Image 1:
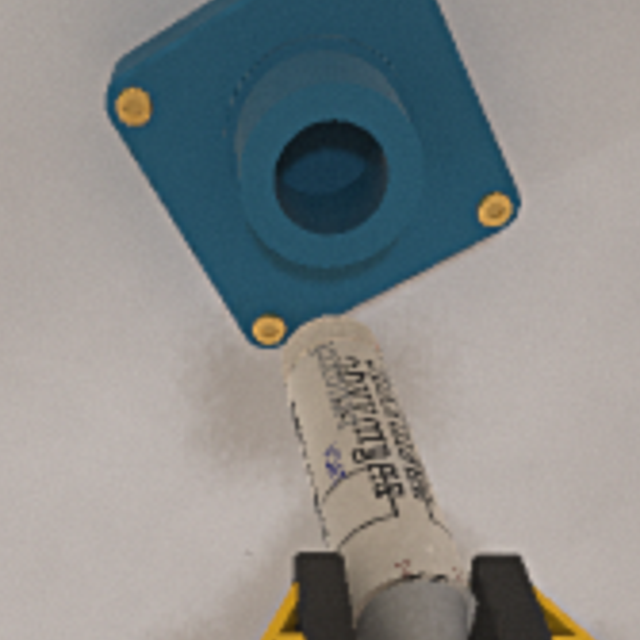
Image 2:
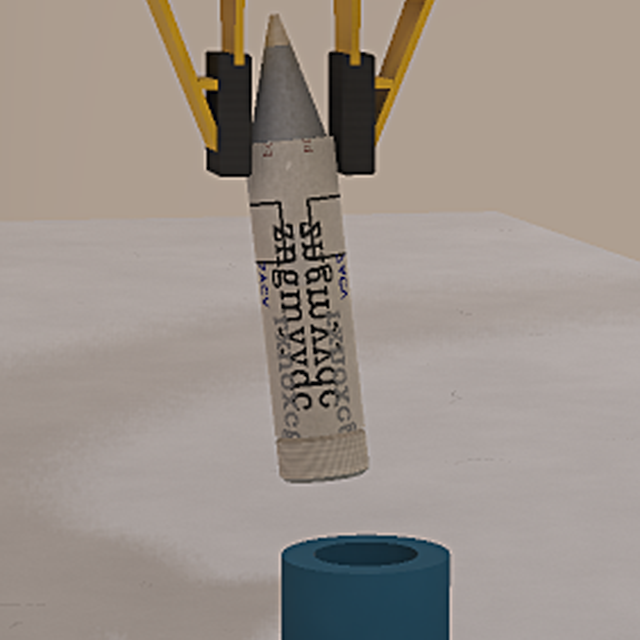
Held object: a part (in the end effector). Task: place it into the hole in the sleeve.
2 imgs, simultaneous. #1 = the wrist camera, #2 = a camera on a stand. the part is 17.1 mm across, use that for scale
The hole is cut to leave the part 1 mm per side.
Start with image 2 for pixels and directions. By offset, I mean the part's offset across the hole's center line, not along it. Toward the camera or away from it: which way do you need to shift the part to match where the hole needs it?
Toward
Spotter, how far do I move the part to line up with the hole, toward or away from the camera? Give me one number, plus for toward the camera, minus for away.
+26.8 mm
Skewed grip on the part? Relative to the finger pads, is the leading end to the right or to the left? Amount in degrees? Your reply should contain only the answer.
right, 5.0°
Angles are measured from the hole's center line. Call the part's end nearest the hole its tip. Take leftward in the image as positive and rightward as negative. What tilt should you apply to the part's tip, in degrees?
6.2°
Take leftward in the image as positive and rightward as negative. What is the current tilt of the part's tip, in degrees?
-6.2°
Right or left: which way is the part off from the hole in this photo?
It's off to the left.
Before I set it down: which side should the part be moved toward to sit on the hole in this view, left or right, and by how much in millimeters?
Right, 7.6 millimeters
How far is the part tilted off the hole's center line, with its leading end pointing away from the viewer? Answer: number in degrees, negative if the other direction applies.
-4.3
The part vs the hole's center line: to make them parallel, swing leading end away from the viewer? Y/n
yes
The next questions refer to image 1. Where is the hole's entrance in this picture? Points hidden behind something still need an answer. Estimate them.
(331,179)
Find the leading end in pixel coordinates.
(329,356)
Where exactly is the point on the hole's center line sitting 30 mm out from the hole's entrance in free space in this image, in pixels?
(349,246)
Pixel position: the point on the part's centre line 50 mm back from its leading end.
(389,548)
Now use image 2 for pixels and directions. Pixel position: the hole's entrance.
(366,553)
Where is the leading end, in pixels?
(325,476)
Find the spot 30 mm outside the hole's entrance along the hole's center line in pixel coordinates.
(366,391)
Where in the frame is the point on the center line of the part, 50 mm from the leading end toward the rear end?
(296,215)
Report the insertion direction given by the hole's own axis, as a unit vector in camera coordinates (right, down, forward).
[-0.02, 0.98, 0.18]
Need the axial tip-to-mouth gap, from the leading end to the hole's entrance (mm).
8.8 mm
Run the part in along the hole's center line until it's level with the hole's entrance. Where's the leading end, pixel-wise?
(325,521)
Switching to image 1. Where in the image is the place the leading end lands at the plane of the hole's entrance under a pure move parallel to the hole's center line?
(324,334)
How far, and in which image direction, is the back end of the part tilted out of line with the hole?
3.2° to the right
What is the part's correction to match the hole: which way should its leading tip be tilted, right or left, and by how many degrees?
Right, 3.2 degrees
